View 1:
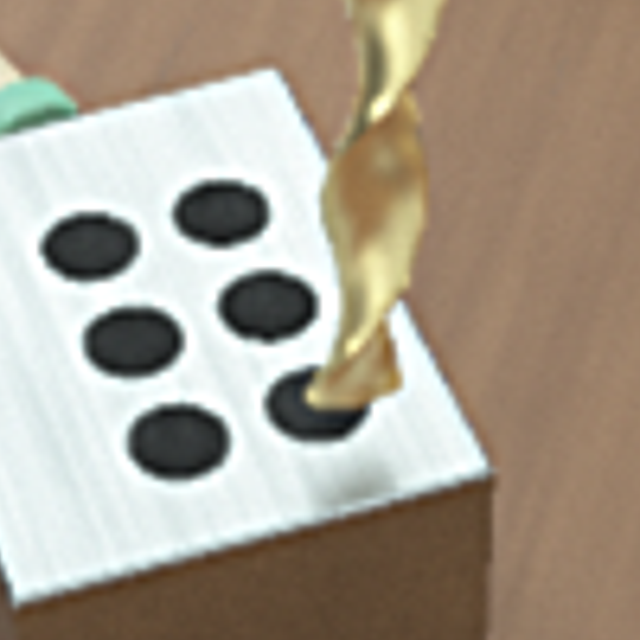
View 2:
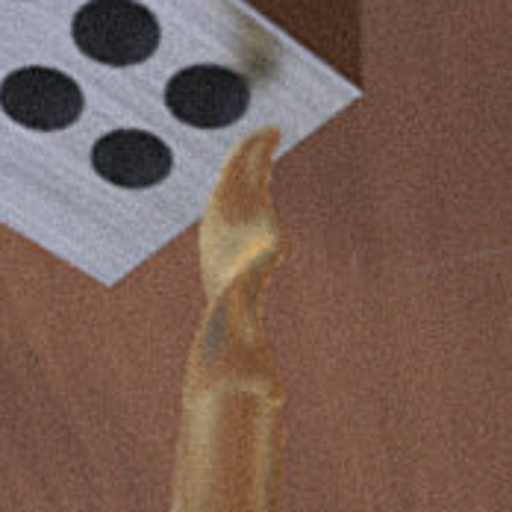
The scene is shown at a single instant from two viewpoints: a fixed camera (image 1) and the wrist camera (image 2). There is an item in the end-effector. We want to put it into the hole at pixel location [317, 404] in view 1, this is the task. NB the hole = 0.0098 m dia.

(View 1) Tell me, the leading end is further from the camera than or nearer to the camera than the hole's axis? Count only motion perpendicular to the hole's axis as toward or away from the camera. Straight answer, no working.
nearer
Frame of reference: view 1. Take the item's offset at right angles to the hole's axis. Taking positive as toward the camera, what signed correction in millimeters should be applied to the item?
-4.3 mm
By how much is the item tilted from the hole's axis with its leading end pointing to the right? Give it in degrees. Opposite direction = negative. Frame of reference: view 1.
-4
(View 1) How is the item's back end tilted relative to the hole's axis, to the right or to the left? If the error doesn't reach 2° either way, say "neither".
right
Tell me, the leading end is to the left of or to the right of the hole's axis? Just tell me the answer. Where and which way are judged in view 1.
right
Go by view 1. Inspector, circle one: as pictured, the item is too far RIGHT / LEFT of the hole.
Right
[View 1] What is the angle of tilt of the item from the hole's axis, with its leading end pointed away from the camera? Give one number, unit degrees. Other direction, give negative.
-11
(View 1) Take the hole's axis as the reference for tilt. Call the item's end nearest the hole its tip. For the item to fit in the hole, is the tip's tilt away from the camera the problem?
No
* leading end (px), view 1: (355, 390)
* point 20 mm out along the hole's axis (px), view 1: (316, 247)
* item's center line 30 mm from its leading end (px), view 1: (381, 101)
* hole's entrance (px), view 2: (207, 97)
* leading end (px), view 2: (250, 154)
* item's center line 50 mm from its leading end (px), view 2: (230, 459)
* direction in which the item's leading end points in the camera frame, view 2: [0.02, -0.65, 0.76]
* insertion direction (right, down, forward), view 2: [0.01, -0.79, 0.61]
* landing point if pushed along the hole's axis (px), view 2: (251, 113)
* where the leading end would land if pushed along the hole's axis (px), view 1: (354, 440)
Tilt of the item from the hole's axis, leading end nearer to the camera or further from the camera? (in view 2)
further
